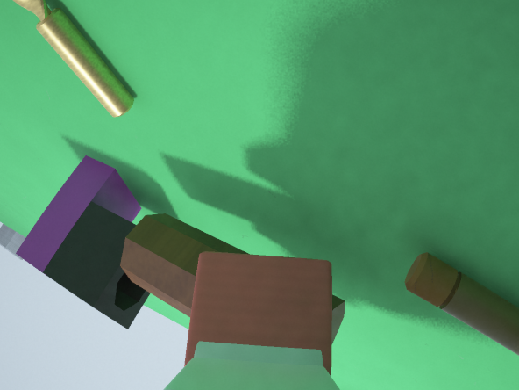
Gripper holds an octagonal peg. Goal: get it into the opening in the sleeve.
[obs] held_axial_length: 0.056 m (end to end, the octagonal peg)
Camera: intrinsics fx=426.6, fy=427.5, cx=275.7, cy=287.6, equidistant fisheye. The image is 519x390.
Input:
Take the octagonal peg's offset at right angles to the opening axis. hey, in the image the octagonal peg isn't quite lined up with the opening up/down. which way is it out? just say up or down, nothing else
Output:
up
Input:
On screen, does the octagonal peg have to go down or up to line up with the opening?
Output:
Down
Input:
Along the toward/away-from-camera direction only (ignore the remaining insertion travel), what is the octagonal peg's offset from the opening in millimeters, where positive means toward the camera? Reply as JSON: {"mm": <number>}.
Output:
{"mm": 23.3}
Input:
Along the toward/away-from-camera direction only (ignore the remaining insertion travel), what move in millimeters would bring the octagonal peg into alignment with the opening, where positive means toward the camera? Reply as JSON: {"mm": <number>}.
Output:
{"mm": -23.3}
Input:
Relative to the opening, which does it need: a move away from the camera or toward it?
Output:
away
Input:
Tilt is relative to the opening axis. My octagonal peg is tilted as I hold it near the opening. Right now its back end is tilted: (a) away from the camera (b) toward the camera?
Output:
b
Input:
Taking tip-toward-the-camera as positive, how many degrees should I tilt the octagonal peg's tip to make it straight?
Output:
9 degrees
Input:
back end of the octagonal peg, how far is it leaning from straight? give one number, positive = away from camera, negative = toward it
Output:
-9°
